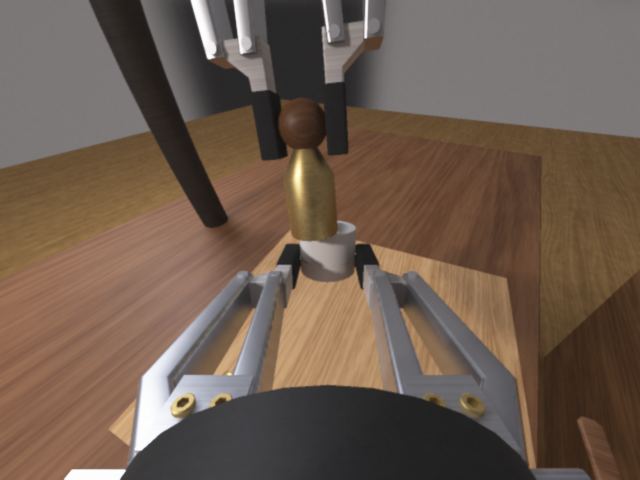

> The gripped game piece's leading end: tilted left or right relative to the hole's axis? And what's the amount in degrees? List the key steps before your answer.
Leading end at [314, 232]
50 mm back along its center line: [304, 135]
If it were straight, that would be at [313, 135]
The difference has a component of 8.5 px left
At about 2.05 px/mm, that's 8.5 / 2.05 = 4.1 mm
Its back end leans asin(4.1 / 50) = 5° that way, so its leading end points right
So: 5° right

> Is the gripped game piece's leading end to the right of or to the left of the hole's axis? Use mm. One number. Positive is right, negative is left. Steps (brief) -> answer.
Leading end at [314, 232], hole at [327, 226]
Gap along the axis ≈ 2.4 mm
Pushed straight in, it lands at [314, 236]
Its miss has a component of 13.1 px left
Scale that way ≈ 1.68 px/mm
Offset = 13.1 / 1.68 = 7.8 mm
So: -7.8

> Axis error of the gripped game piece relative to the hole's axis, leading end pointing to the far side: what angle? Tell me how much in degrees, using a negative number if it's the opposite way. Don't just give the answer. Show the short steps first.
If it were straight, the gripped game piece would be seen about 73° from end-on
It's seen about 69° from end-on
Its back end leans 73 - 69 = 4° to the near side, so its leading end points to the far side
So: 4

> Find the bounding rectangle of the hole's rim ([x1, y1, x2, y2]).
[306, 221, 348, 233]

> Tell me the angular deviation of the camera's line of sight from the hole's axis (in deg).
74

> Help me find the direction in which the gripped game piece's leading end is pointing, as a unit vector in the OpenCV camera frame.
[0.08, 0.92, 0.37]

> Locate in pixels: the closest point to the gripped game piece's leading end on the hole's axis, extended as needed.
[327, 223]
